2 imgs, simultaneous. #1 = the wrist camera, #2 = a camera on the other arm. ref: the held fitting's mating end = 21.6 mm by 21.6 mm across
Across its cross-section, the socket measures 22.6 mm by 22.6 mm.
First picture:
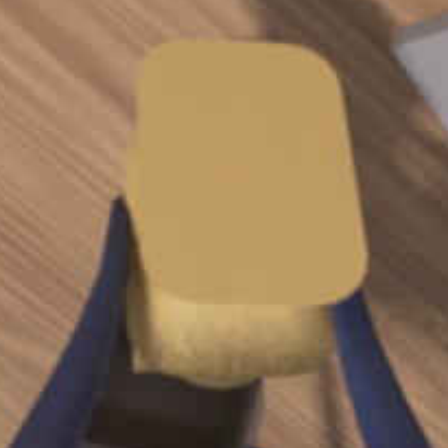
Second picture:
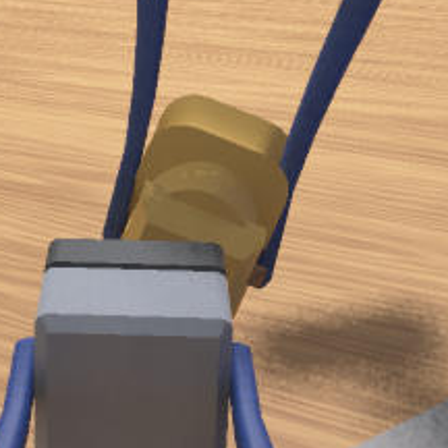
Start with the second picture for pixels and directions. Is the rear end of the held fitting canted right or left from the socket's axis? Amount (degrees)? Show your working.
Tip at (176, 283)
30 mm back along its center line: (199, 208)
If it were straight, that would be at (173, 207)
The difference has a component of 25.3 px right
At about 5.38 px/mm, that's 25.3 / 5.38 = 4.7 mm
Its rear end leans asin(4.7 / 30) = 9° that way, so its tip points left
So: 9° right
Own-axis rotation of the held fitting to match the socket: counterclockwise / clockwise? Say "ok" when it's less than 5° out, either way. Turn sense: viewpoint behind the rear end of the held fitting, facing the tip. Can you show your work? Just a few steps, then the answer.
Across its tip, its midline runs from (129, 264) to (223, 302)
Matched to the socket, that would run from (126, 278) to (227, 288)
So it's rolled about 18° counterclockwise
So: Clockwise
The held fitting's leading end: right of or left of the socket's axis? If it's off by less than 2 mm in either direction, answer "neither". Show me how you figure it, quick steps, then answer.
Tip at (176, 283), socket at (134, 318)
Gap along the axis ≈ 16.6 mm
Pushed straight in, it lands at (178, 335)
Its miss has a component of 44.1 px right
Scale that way ≈ 6.66 px/mm
Offset = 44.1 / 6.66 = 6.6 mm
So: Right
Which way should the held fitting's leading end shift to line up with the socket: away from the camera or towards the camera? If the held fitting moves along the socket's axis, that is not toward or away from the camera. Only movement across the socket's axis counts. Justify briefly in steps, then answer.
The second picture: tip at (176, 283), socket at (134, 318)
The first picture: tip at (208, 313), socket at (161, 382)
Let g be the gap along the axis, d the offset away from the second picture's camera, and s the offset to the right in the second picture
s ≈ 6.6 mm
In the second picture it looks 5.8 mm out along the axis: 0.49 g - 0.87 d + 0.03 s = 5.8
In the first picture it looks 8.4 mm out along the axis: 0.5 g + 0.8 d - 0.34 s = 8.4
Solving: g = 16.6 mm, d = 2.9 mm
So: Towards
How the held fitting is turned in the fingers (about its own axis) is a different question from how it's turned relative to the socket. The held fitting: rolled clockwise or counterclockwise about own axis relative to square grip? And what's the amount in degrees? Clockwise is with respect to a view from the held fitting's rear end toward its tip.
5° counterclockwise
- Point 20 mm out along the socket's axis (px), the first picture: (154, 305)
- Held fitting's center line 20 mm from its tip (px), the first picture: (228, 232)
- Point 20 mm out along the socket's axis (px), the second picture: (136, 257)
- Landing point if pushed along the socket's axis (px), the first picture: (210, 376)
